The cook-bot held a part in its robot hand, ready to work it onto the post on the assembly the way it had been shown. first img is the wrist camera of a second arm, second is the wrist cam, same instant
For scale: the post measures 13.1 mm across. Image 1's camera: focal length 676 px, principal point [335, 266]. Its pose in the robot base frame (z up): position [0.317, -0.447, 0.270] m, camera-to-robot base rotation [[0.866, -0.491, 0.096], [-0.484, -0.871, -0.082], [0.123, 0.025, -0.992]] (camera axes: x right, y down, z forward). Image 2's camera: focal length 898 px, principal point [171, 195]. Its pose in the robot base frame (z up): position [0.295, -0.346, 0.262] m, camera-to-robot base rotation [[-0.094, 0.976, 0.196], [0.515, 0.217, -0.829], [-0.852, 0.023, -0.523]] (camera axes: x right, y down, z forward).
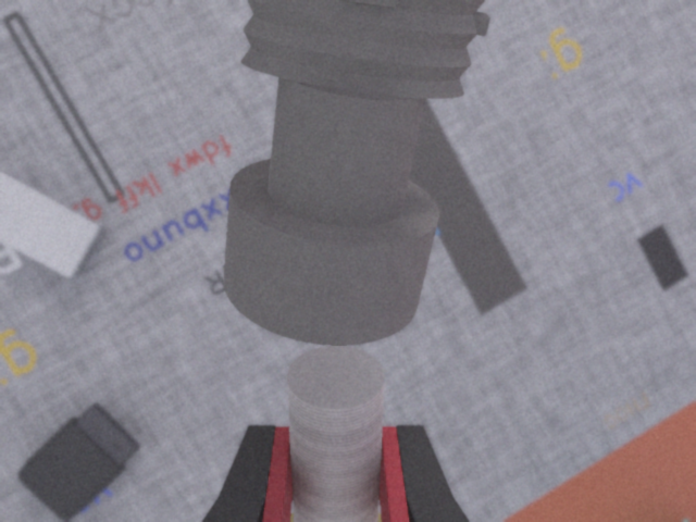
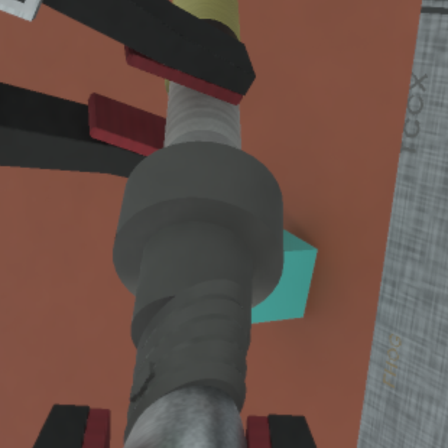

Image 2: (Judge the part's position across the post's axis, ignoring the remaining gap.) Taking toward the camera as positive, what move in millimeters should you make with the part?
-2 mm
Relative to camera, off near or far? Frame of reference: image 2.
Near
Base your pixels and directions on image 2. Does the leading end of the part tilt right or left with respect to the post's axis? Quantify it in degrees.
Right, 3 degrees
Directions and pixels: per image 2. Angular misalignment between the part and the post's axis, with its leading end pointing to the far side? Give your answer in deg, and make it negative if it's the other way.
-7
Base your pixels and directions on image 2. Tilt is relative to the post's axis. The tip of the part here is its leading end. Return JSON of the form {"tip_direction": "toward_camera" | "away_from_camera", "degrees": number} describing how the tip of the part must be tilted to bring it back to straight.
{"tip_direction": "away_from_camera", "degrees": 7}
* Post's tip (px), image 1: [335, 375]
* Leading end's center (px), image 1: [321, 287]
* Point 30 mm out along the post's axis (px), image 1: [335, 165]
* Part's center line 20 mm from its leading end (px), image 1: [345, 132]
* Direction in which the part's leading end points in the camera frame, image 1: [-0.14, 0.86, 0.49]
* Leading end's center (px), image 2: [202, 203]
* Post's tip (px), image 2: [202, 164]
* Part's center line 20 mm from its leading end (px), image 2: [193, 302]
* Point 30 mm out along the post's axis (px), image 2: [200, 278]
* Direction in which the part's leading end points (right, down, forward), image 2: [0.09, -0.65, 0.75]
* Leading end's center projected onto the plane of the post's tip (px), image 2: [203, 155]
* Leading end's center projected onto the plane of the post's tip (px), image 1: [322, 378]
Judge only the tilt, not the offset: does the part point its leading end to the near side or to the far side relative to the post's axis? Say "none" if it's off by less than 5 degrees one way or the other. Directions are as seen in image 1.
none
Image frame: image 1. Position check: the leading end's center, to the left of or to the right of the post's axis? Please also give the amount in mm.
Left, 2 mm
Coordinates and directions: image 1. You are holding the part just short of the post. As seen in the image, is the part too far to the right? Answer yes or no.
No
